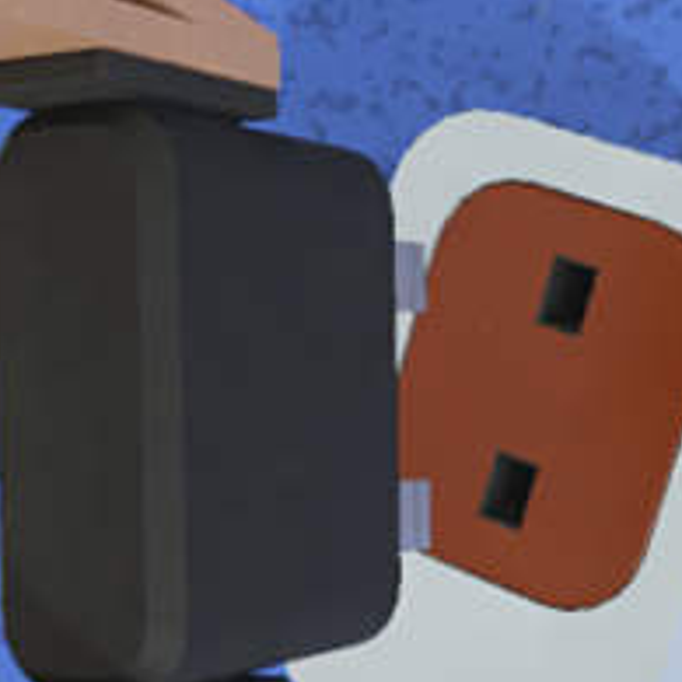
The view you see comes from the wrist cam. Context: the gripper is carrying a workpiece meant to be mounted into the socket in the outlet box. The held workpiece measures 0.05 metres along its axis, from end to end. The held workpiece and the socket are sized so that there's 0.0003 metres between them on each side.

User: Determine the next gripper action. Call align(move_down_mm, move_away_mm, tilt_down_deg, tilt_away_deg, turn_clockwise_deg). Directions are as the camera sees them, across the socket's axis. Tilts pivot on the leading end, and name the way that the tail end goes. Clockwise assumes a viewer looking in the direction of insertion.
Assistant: align(0.2, -0.1, 0, 0, 20)
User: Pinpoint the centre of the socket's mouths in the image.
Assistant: [537, 394]
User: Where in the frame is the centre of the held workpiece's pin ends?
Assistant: [411, 396]
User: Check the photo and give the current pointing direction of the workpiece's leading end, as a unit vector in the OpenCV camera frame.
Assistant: [0.45, -0.03, 0.89]
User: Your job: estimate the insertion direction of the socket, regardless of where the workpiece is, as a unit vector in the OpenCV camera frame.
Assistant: [0.46, -0.04, 0.89]
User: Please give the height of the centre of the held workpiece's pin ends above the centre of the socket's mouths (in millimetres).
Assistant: 28 mm
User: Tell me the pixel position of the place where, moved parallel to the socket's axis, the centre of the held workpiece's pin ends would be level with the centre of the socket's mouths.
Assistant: [536, 392]
